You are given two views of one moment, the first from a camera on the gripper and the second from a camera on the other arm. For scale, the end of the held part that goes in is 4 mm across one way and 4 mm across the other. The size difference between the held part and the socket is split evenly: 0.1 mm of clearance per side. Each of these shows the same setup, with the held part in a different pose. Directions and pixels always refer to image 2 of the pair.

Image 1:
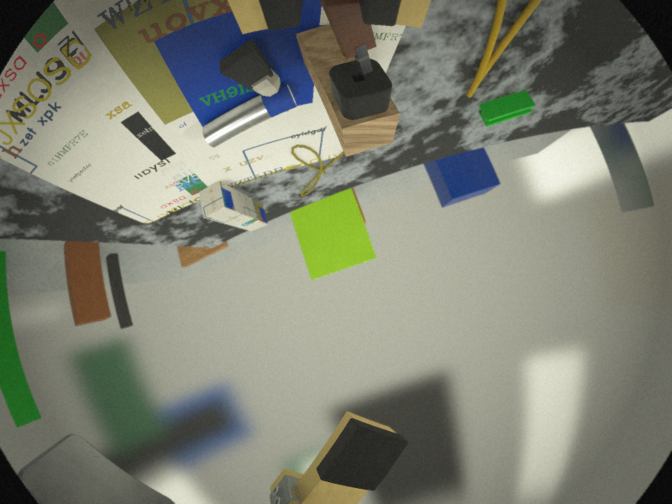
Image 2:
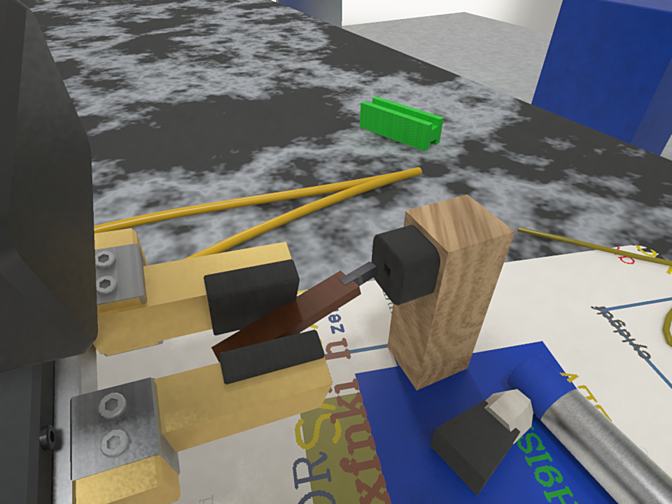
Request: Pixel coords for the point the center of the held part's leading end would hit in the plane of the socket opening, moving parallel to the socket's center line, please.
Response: [383, 265]
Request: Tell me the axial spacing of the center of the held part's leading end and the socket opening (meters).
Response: 0.0035 m

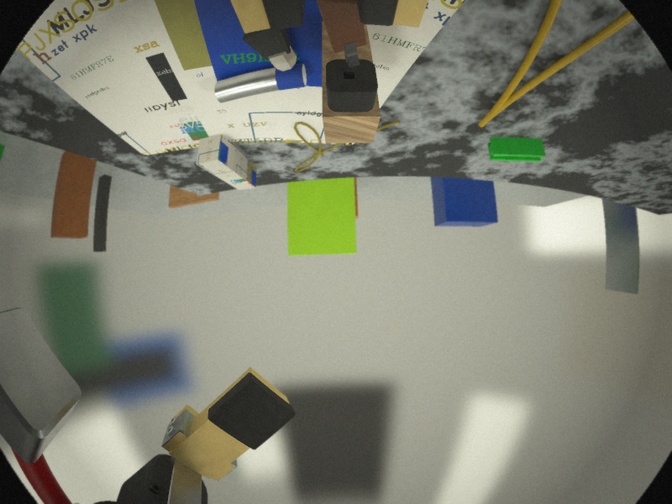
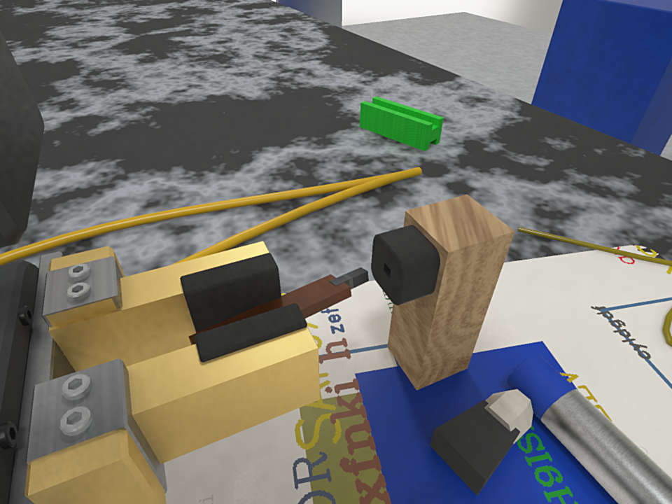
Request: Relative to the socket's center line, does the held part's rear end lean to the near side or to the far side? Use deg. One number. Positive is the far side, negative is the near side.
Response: -8
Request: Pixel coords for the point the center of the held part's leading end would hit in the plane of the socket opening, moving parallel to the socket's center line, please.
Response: [385, 267]
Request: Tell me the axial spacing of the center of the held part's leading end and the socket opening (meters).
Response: 0.0077 m

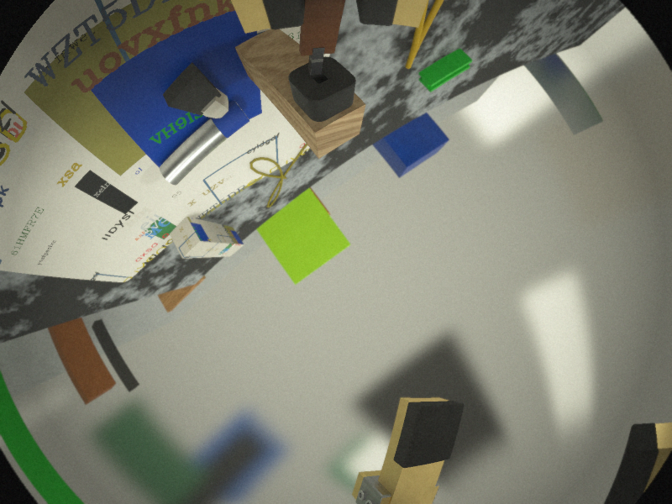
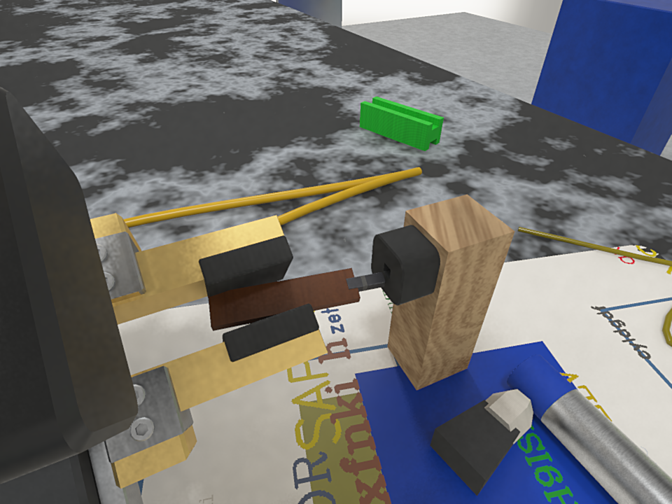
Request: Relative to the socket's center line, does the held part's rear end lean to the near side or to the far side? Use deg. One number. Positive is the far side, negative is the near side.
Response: 8
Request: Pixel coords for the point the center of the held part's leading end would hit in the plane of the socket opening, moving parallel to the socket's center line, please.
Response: [386, 278]
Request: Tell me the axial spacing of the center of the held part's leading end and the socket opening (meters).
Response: 0.0014 m

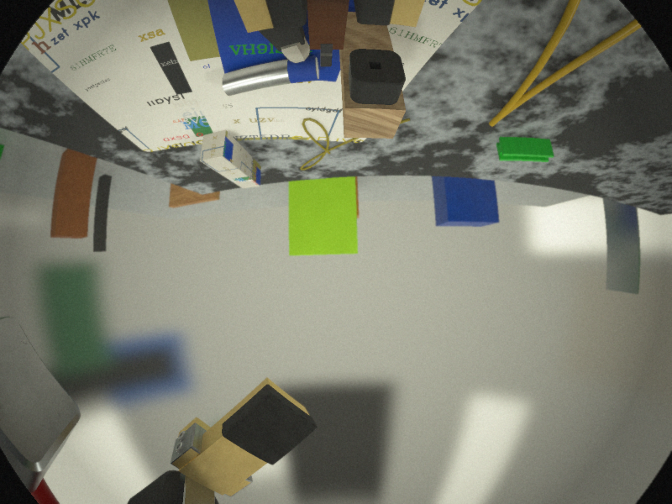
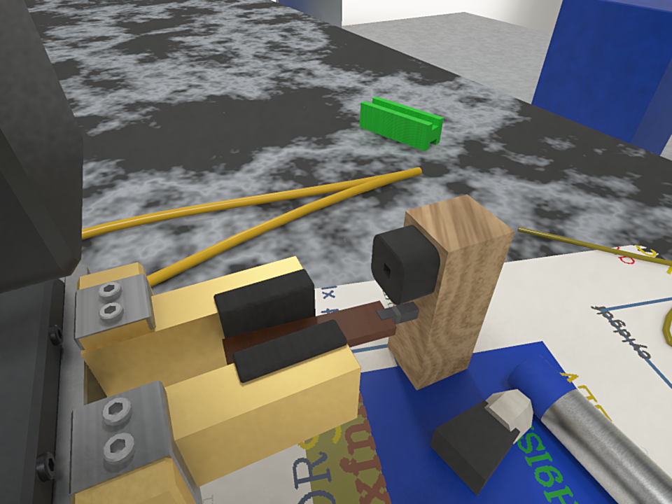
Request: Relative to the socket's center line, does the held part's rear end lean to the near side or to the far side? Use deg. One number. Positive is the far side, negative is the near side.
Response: 0
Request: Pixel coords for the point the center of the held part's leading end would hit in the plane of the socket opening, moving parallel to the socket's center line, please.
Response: [416, 309]
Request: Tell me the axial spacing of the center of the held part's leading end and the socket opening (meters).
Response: 0.0004 m

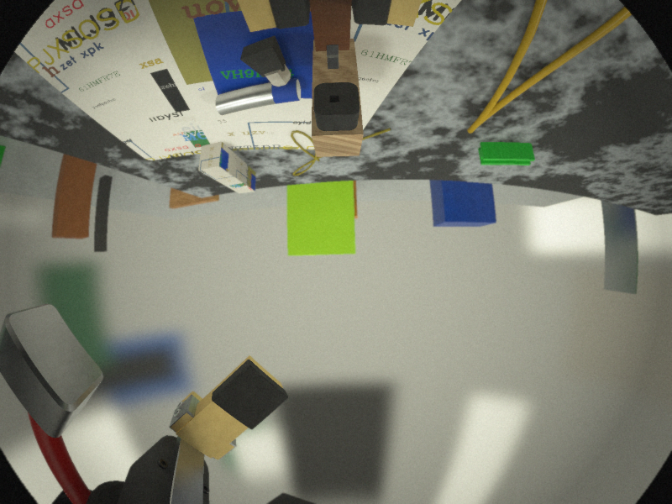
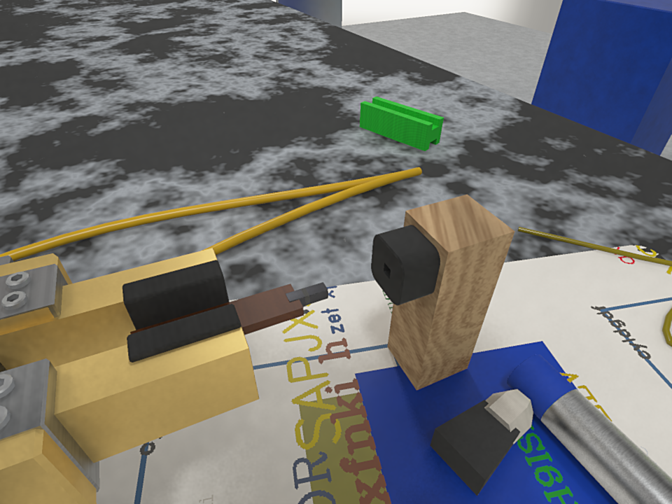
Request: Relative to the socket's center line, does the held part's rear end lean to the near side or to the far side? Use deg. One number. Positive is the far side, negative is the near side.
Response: 0
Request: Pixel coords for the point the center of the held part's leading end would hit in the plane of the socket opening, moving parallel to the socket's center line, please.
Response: [386, 270]
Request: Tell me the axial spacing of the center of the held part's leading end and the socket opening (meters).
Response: 0.0222 m

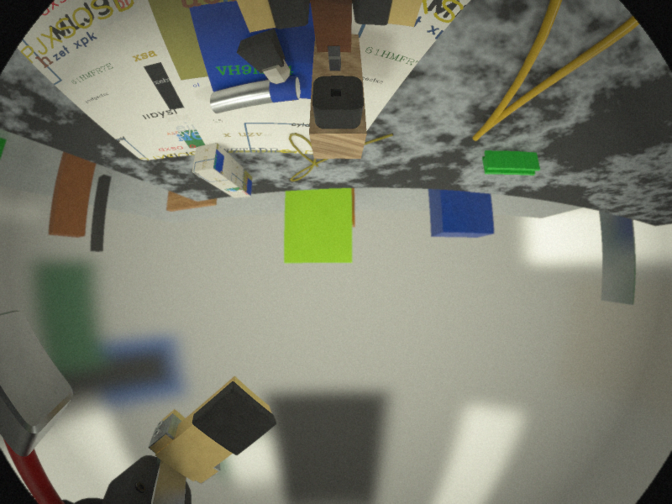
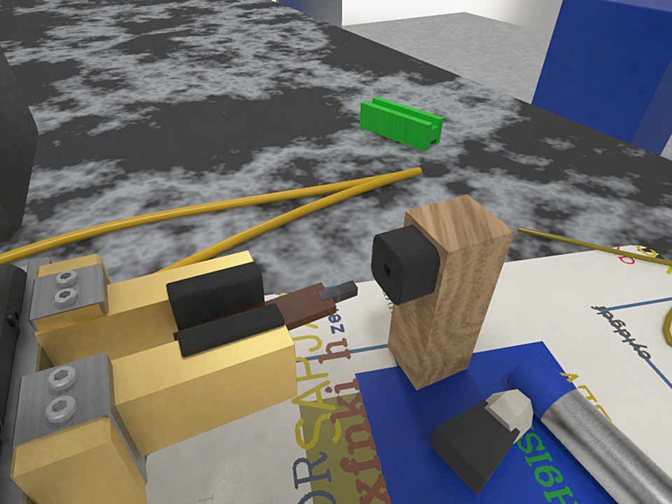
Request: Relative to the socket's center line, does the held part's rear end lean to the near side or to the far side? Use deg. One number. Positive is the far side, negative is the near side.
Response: -1
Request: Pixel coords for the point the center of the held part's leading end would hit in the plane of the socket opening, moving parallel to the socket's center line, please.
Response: [386, 277]
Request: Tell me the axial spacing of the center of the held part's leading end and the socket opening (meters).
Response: 0.0118 m
